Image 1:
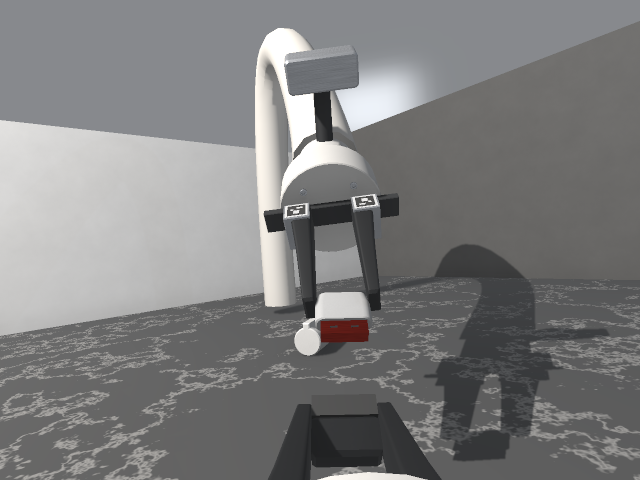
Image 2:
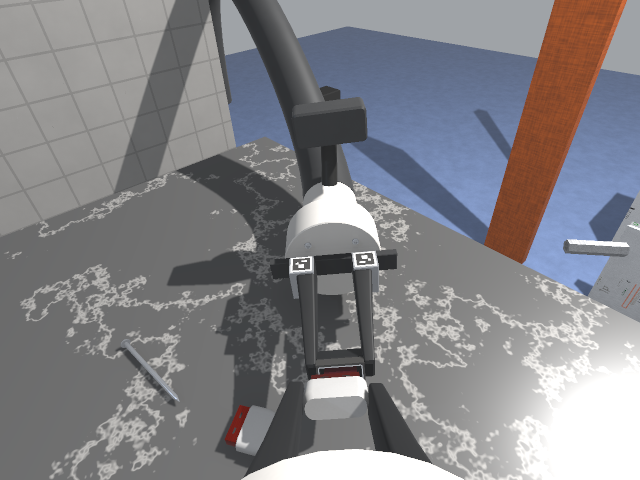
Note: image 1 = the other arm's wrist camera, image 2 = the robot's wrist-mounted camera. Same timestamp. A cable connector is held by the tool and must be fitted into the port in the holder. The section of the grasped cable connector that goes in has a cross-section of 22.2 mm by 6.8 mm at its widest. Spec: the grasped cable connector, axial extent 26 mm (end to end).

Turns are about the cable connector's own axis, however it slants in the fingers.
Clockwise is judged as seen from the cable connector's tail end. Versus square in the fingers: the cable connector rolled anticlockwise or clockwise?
anticlockwise
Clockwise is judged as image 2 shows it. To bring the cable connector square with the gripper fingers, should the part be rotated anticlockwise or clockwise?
clockwise
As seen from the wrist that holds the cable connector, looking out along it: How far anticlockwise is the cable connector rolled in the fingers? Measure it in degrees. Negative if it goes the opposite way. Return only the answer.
+6
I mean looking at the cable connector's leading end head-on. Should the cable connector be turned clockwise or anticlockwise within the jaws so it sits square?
anticlockwise
